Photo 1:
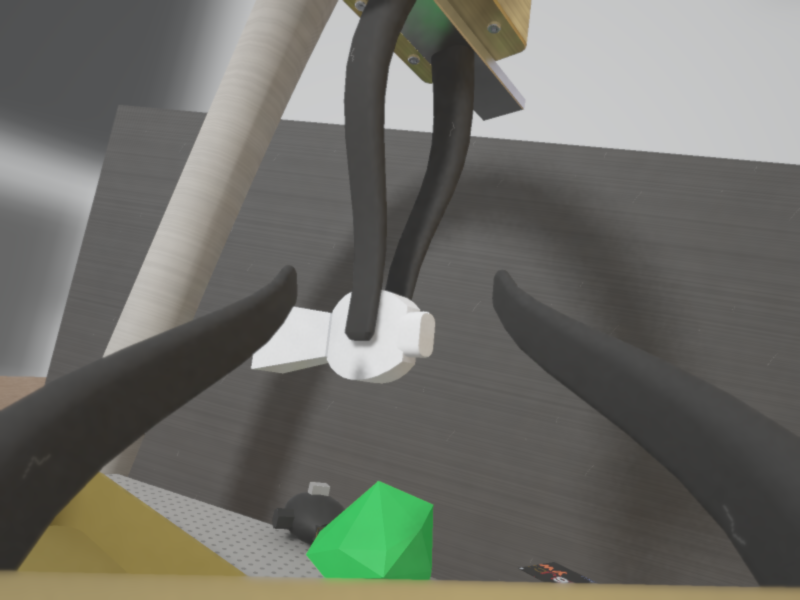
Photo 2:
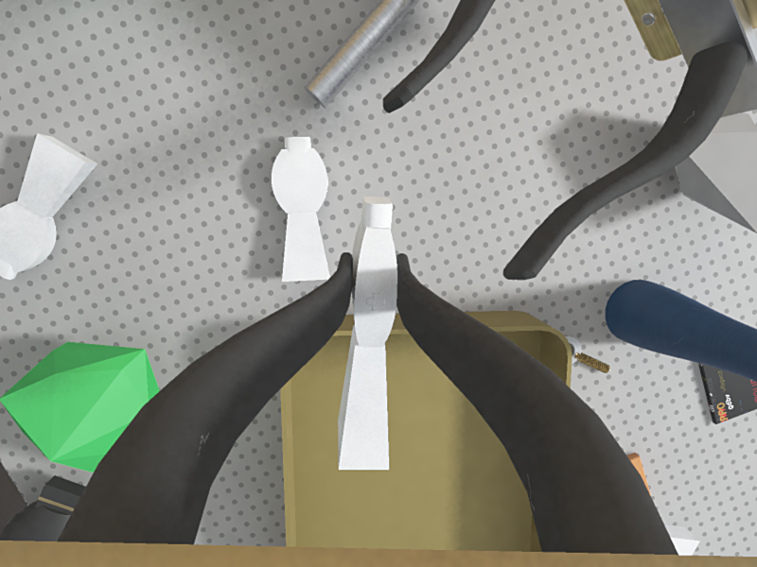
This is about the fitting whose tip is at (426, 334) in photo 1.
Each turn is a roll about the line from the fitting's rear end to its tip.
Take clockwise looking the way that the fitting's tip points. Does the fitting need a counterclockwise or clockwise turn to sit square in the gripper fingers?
Counterclockwise
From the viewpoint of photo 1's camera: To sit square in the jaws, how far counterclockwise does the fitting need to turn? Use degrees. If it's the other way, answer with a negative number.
-4
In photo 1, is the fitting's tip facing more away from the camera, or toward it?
Toward
